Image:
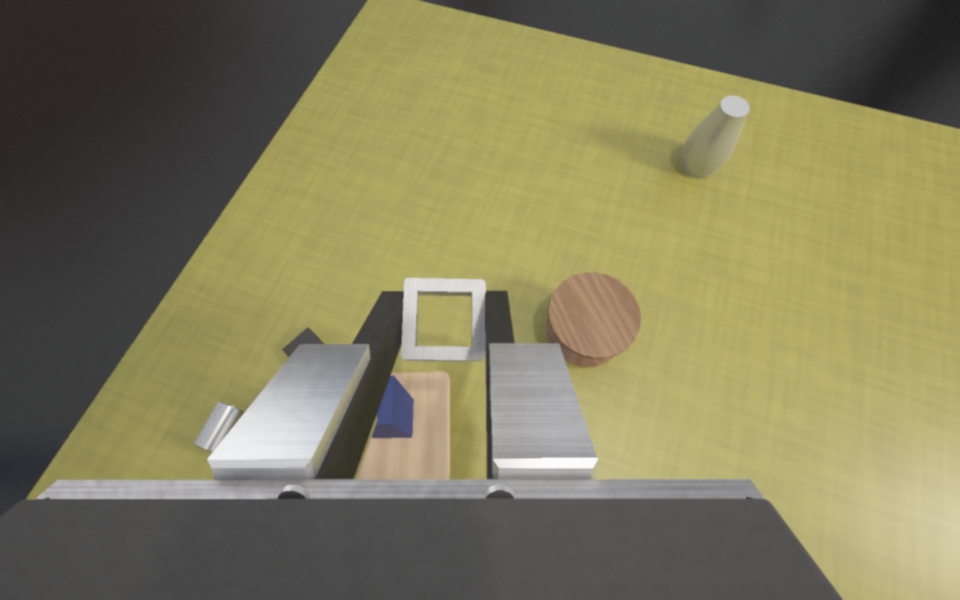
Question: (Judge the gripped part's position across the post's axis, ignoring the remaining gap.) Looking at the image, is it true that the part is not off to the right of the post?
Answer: No

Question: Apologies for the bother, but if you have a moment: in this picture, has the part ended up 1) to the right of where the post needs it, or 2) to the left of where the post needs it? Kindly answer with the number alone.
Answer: 1

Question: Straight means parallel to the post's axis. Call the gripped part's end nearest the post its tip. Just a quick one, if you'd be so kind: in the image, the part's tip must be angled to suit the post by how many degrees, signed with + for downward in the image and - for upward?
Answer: +10°

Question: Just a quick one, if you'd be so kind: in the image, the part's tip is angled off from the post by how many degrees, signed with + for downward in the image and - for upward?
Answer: -10°

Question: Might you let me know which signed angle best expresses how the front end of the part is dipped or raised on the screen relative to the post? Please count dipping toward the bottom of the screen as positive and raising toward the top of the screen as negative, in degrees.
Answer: -10°

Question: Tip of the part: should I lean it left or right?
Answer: Right.

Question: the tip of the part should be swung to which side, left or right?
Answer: right

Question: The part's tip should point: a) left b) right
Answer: b

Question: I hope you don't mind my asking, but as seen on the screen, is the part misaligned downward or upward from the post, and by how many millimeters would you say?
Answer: Upward, 27.4 mm
